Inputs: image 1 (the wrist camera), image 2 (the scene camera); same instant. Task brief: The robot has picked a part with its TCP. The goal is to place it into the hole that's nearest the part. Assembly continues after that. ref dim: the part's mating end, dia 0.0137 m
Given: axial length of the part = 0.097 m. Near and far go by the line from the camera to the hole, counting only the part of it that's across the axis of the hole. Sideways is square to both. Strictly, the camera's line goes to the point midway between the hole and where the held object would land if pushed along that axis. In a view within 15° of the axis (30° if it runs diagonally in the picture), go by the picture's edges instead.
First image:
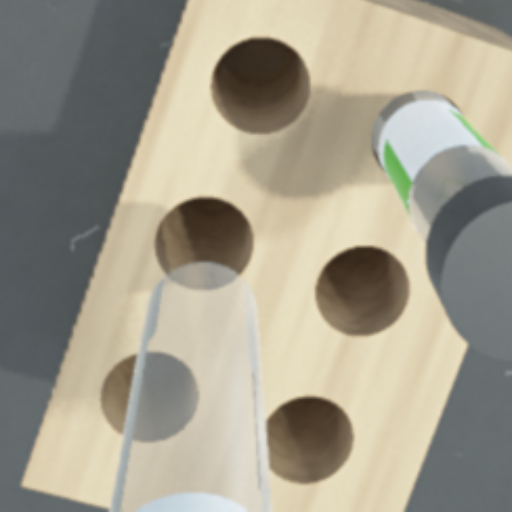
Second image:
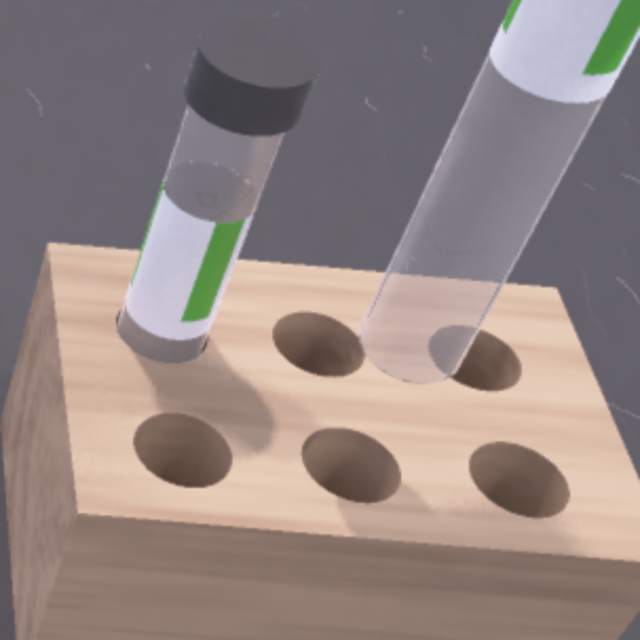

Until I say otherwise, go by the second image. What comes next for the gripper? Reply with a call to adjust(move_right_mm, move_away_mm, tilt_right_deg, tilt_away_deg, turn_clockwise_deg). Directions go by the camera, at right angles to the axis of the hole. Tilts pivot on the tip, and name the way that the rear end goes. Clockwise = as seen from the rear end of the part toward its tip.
adjust(0.3, 0.1, 0, 0, 0)
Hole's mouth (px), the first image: (204, 243)
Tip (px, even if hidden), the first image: (201, 311)
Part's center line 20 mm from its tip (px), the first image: (197, 393)
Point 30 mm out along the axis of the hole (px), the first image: (199, 335)
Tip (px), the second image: (406, 351)
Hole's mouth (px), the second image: (351, 464)
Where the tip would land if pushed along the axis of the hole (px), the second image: (349, 464)
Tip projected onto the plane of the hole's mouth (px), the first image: (205, 242)
